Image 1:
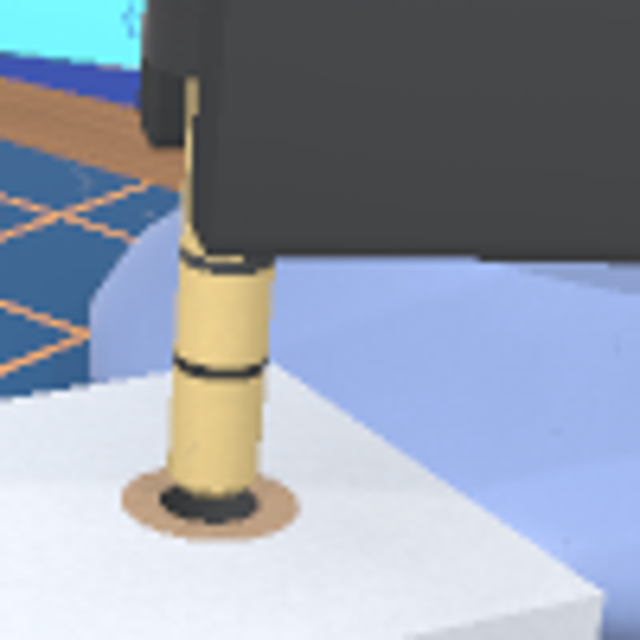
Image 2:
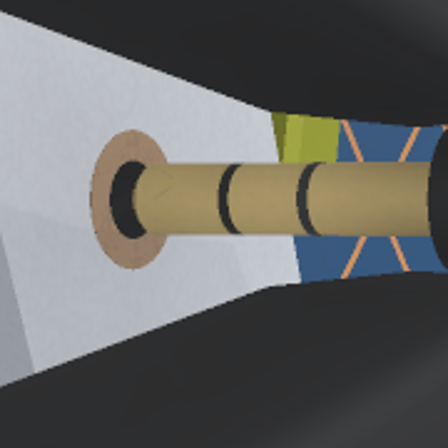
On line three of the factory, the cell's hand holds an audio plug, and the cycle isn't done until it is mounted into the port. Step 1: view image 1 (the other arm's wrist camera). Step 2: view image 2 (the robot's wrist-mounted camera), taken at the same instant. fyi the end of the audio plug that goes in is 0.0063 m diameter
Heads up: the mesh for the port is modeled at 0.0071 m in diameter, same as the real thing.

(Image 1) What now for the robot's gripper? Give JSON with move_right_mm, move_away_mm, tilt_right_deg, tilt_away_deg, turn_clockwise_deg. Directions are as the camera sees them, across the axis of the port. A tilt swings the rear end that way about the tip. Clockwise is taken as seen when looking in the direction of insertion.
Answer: {"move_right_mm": 0.0, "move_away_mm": 0.0, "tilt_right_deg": 0, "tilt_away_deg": 0, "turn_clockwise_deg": 0}
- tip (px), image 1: x=211, y=484
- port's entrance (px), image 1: x=209, y=502
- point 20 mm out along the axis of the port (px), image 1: x=229, y=228
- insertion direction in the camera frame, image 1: [-0.04, 0.87, 0.50]
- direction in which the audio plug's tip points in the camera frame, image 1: [-0.04, 0.87, 0.50]
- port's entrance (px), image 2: x=133, y=199
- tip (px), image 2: x=147, y=199
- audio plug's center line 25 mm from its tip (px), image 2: x=405, y=199
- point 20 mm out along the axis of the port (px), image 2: x=336, y=199
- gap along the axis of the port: 1.4 mm
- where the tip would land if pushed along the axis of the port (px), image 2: x=133, y=199
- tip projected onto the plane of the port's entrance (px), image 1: x=210, y=502
